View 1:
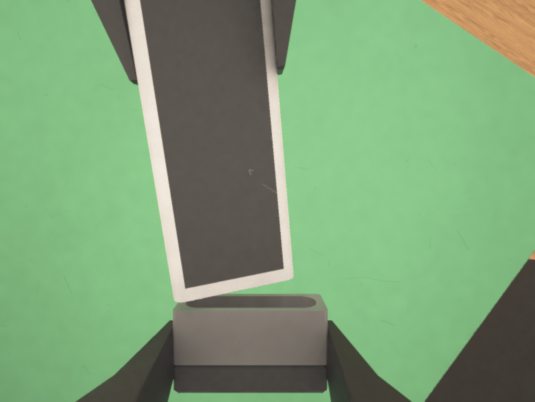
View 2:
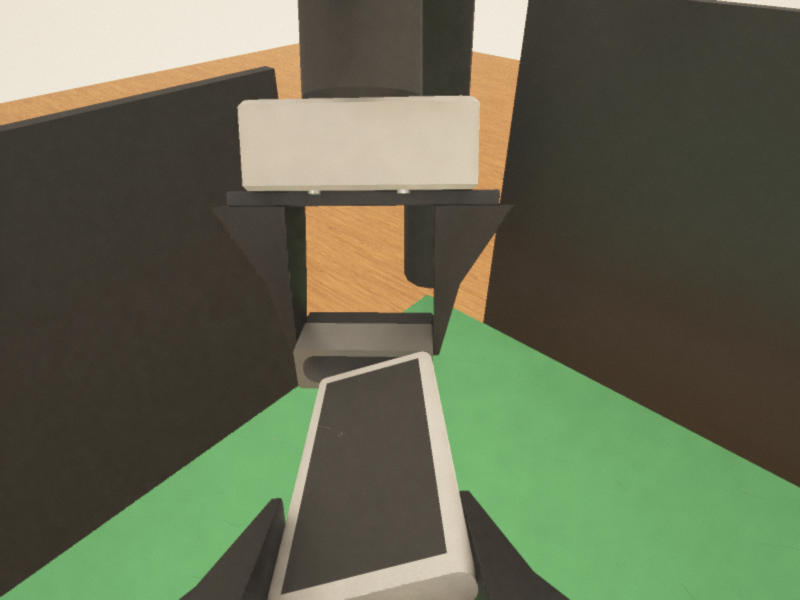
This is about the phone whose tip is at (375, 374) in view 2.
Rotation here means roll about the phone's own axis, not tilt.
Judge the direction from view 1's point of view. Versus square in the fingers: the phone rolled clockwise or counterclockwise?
Counterclockwise
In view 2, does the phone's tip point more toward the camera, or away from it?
Away
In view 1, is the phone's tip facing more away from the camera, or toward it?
Away
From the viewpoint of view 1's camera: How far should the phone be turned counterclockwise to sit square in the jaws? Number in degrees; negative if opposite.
-15
